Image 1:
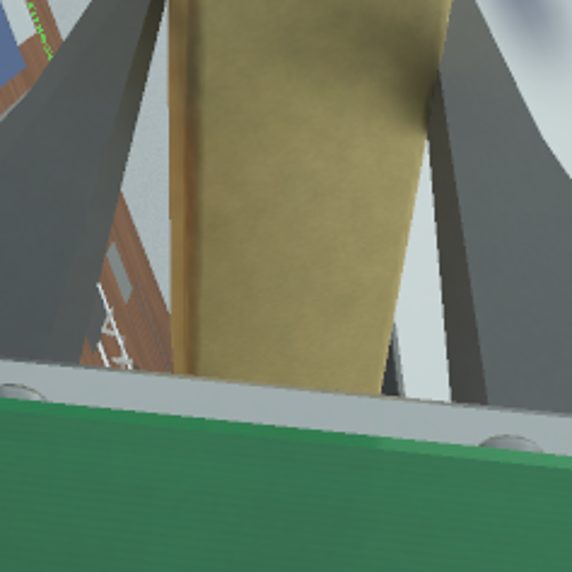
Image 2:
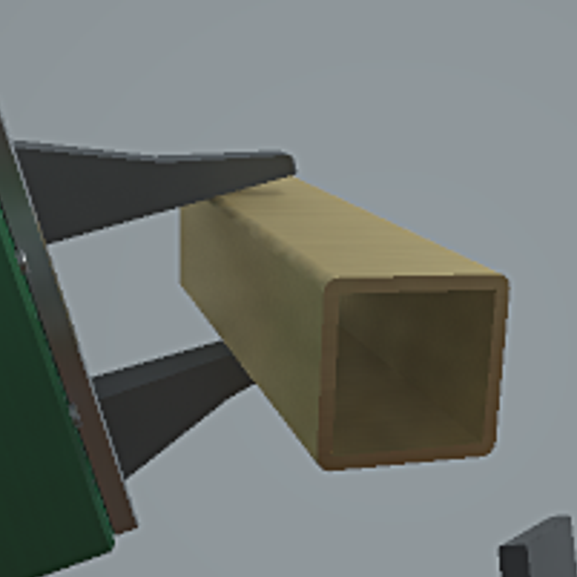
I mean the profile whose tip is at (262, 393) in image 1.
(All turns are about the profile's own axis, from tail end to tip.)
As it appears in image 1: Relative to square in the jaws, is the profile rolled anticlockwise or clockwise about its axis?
Anticlockwise
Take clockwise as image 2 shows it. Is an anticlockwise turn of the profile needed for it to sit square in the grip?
Yes
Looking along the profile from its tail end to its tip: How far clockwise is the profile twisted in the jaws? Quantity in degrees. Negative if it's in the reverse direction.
-15.4
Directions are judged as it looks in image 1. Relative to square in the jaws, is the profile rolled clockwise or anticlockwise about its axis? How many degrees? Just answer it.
Anticlockwise, 15.4°
